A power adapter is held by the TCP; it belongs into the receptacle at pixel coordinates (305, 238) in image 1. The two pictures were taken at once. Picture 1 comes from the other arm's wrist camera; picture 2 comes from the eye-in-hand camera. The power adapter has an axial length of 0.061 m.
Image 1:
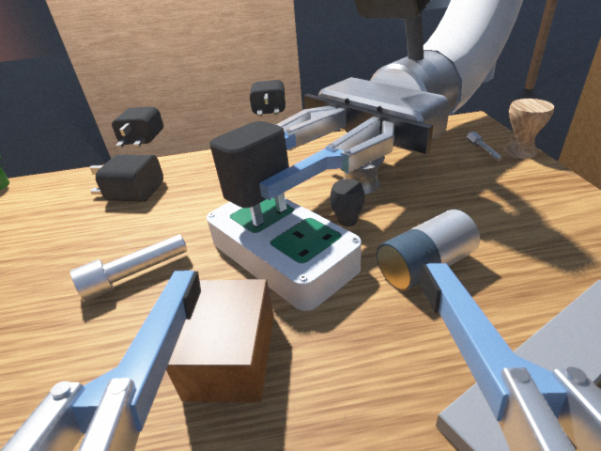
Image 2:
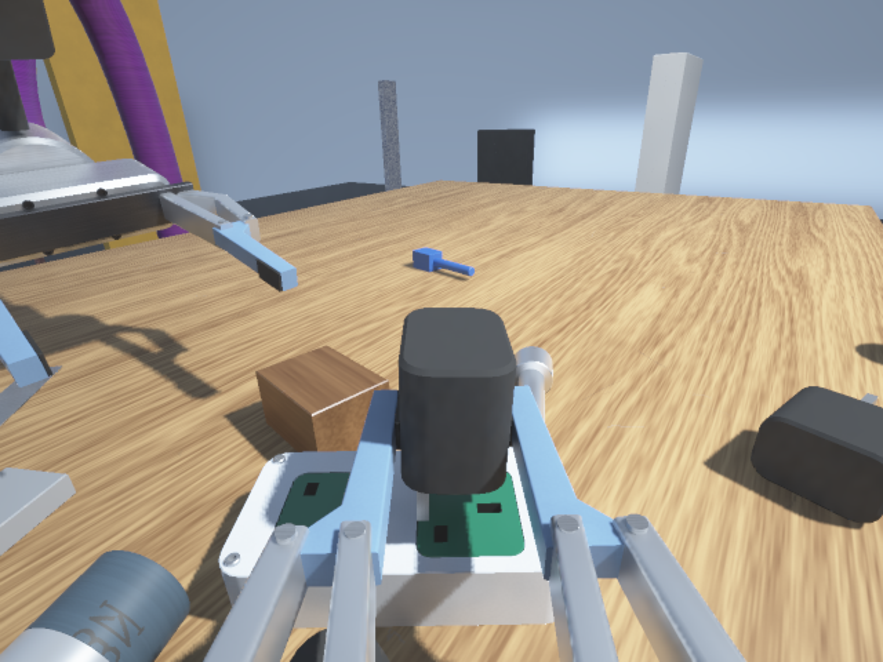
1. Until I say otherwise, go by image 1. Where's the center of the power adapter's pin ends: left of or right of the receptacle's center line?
Left
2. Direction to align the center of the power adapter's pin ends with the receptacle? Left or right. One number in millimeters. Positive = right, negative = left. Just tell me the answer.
28
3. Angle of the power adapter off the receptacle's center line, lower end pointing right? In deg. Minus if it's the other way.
1
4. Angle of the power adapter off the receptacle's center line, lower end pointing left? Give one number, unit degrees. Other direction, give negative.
-1
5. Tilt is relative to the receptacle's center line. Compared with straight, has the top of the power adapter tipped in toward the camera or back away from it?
It has tipped 2 degrees back away from the camera.
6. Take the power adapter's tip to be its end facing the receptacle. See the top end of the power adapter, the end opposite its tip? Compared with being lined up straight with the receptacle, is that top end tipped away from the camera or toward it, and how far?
Away from the camera, 2 degrees.
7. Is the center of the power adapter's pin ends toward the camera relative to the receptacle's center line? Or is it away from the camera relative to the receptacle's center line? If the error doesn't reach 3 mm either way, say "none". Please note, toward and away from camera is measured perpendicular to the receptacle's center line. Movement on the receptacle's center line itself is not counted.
Away
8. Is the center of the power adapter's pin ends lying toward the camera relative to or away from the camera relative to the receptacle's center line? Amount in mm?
Away, 32 mm
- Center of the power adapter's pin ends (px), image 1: (262, 212)
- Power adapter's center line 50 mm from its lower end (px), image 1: (249, 149)
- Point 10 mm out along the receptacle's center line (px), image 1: (304, 227)
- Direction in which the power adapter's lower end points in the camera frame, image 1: [0.11, 0.82, 0.57]
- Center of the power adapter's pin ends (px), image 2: (450, 490)
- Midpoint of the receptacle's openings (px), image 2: (330, 510)
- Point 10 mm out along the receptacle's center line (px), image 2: (327, 488)
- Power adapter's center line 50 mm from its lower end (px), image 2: (454, 365)
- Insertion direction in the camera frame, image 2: [0.03, 0.91, 0.42]
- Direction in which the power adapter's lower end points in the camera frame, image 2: [-0.01, 0.90, 0.43]
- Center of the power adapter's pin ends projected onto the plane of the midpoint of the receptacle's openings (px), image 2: (450, 501)
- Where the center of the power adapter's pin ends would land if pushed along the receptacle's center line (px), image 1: (263, 217)
